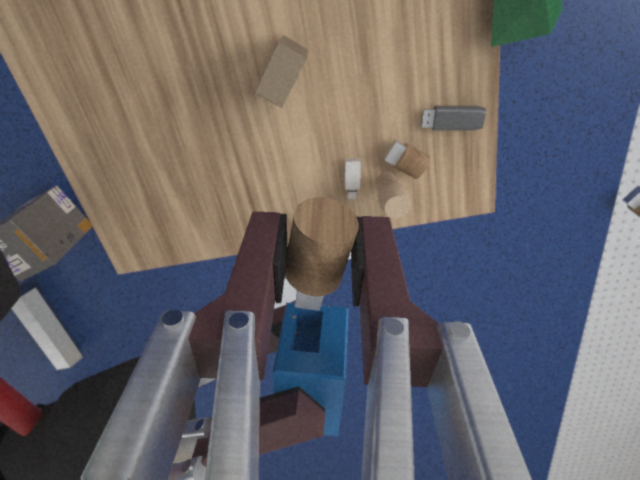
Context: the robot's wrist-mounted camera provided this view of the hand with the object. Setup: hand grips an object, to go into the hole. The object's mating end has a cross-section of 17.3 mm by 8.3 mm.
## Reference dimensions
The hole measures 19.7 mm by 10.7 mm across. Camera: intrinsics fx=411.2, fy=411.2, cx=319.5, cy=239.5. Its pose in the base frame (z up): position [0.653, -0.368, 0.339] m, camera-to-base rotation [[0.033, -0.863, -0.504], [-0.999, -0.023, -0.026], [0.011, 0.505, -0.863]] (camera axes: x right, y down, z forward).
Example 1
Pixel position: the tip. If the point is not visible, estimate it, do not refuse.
x=308, y=290
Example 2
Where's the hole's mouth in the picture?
x=307, y=329
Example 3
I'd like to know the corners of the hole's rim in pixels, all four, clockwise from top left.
x=296, y=309, x=323, y=311, x=318, y=352, x=289, y=350
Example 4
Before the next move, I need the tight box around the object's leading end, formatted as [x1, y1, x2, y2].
[295, 272, 319, 310]
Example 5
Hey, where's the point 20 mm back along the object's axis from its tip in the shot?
x=318, y=249
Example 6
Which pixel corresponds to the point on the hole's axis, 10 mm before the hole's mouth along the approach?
x=307, y=312
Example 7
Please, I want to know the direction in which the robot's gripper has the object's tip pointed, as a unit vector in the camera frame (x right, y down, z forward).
[-0.19, 0.74, 0.65]
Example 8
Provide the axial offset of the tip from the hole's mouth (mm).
21.9
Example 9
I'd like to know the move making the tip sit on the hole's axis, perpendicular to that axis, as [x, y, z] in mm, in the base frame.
[0.0, 0.0, 0.0]
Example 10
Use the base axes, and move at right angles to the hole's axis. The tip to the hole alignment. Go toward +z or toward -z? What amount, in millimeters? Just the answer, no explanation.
0.0 mm
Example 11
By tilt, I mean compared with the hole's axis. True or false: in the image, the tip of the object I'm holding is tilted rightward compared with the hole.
False
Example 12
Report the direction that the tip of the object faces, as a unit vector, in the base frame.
[-0.97, 0.15, -0.19]
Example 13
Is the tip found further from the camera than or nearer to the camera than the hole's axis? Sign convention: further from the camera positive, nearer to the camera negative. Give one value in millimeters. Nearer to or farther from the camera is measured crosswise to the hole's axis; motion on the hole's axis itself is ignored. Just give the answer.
0.0
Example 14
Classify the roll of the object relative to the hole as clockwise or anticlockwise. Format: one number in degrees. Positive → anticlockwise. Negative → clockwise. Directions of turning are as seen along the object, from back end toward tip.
3.3
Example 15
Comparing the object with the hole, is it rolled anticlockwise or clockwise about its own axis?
anticlockwise
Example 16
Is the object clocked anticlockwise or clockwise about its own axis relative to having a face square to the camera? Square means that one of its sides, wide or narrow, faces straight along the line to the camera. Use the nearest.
anticlockwise
